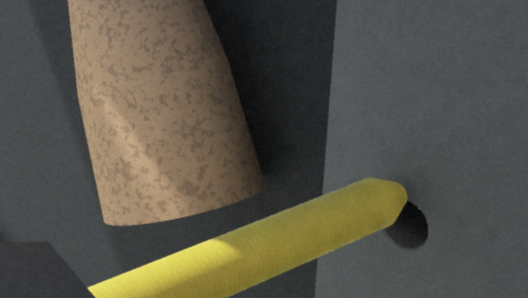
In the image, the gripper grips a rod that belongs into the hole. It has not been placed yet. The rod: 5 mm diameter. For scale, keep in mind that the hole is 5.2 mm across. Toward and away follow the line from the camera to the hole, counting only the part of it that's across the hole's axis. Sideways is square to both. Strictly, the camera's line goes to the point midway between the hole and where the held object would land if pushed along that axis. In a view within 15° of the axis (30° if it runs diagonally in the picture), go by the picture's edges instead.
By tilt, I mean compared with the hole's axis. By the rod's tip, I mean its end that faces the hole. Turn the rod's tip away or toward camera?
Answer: away
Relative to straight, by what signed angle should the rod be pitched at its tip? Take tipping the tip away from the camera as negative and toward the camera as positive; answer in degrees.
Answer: -5.1°
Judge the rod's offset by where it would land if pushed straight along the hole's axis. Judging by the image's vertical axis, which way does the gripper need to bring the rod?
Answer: Down
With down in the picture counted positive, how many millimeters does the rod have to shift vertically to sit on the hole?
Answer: 2.9 mm
